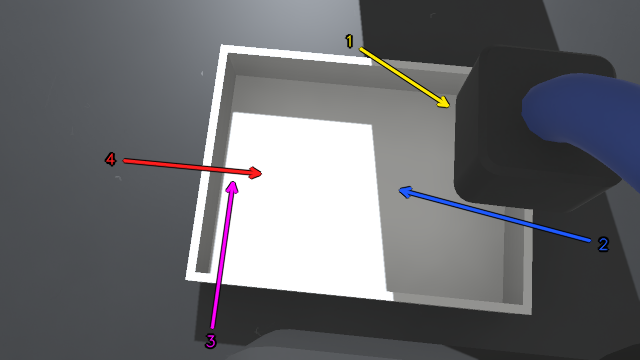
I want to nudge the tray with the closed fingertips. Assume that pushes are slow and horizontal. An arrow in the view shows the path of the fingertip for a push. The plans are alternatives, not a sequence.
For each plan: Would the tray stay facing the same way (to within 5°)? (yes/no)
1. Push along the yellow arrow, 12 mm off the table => no
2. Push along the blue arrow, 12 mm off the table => yes
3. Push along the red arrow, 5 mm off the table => yes
